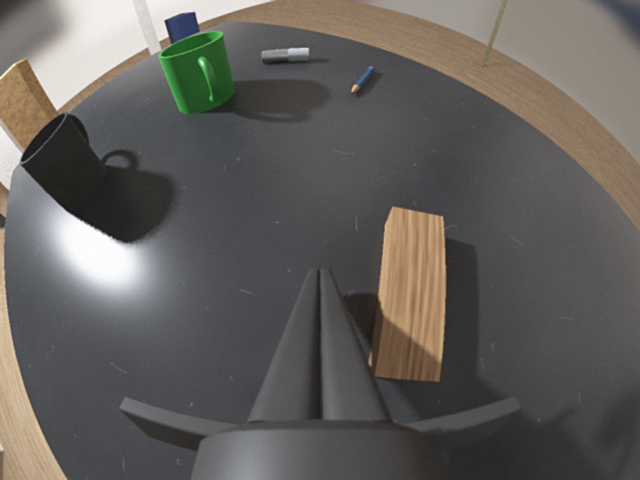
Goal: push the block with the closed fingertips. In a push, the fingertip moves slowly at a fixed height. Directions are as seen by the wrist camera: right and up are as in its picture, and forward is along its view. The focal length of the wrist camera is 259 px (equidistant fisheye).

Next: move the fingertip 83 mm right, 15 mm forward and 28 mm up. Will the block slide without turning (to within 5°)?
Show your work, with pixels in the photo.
The push goes from [319, 274] to [439, 229].
In the photo, it goes mostly right.
The center of mass is at [410, 292].
The push's line passes above the center of mass.
Pushing right, above the center of mass, turns it clockwise.
Answer: No.

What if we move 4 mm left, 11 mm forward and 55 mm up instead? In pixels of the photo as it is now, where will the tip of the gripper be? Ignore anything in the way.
[313, 186]
